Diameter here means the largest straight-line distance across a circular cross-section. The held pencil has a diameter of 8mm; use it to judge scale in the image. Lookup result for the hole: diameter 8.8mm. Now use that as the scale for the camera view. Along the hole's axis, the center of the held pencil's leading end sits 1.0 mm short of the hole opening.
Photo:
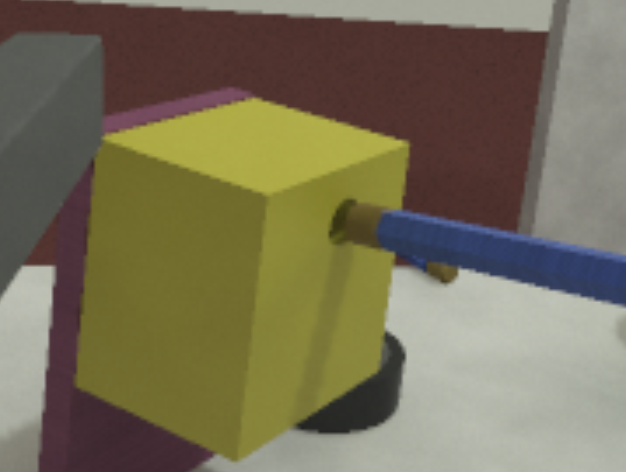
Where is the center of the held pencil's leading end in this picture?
[356, 222]
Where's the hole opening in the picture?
[343, 223]
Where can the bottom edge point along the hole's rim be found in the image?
[336, 246]
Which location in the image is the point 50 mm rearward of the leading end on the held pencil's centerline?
[576, 270]
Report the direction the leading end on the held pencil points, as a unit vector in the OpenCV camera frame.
[-0.70, -0.04, 0.71]
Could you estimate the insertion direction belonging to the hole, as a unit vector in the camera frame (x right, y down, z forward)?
[-0.84, -0.20, 0.51]
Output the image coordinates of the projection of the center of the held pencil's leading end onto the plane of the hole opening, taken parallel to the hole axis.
[351, 220]
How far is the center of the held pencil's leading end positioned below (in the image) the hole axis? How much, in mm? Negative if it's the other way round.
-0.9
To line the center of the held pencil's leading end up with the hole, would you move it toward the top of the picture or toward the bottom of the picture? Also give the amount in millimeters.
down, 0.9 mm
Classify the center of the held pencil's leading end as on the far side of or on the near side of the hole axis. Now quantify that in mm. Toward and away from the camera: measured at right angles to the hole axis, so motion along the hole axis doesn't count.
far side, 2.5 mm
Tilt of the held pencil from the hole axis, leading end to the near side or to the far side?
far side
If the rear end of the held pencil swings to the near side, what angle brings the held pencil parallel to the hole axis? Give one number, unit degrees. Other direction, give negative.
-17
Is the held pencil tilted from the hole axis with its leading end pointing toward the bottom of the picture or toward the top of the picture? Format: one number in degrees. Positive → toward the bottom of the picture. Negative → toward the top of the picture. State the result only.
4
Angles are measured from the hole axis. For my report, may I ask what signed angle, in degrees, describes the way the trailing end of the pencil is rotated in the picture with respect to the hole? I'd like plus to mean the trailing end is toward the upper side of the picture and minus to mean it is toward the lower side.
+4°
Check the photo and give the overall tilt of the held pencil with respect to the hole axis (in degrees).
17 deg
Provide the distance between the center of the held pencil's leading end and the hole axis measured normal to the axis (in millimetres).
2.7 mm
